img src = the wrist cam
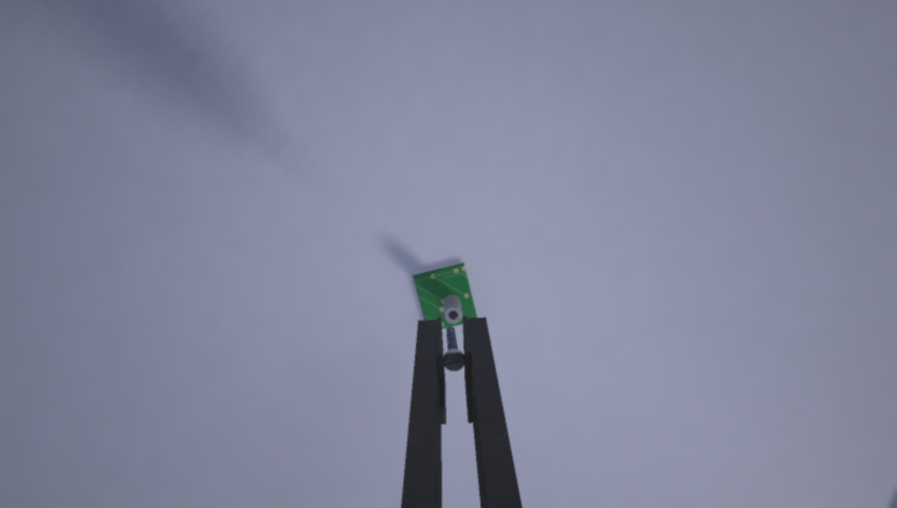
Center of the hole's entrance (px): [453, 315]
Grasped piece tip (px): [450, 330]
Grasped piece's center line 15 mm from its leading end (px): [452, 349]
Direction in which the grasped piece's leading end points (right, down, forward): [-0.04, -0.17, 0.99]
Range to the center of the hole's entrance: 14.4 cm
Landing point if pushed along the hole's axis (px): [449, 309]

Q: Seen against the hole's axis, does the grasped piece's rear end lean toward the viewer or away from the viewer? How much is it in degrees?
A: 1 degree toward

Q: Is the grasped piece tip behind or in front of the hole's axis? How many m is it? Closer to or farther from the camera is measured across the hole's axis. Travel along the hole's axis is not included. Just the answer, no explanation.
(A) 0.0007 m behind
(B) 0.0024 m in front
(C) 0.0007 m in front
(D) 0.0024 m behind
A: B

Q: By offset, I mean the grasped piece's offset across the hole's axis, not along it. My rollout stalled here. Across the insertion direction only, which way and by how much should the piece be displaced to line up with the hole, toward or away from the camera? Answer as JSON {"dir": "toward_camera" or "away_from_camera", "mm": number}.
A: {"dir": "away_from_camera", "mm": 2.4}
